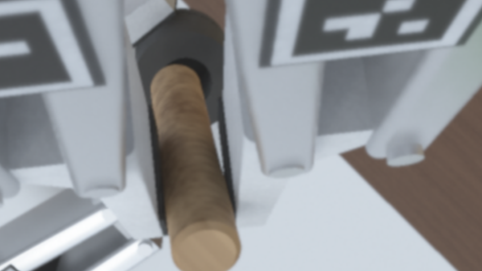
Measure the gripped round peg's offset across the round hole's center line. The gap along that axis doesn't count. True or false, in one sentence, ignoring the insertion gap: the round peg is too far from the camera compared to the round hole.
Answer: False, it is not too far from the camera.

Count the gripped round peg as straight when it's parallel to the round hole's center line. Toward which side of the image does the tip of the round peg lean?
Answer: Left

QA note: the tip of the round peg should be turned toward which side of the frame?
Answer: Right

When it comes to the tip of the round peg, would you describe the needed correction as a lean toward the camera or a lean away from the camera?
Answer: Away

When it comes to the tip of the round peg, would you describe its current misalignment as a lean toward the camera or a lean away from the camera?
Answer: Toward

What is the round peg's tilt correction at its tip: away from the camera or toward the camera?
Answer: The tip needs 5° away from the camera.

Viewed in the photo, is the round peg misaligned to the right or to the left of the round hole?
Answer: Left
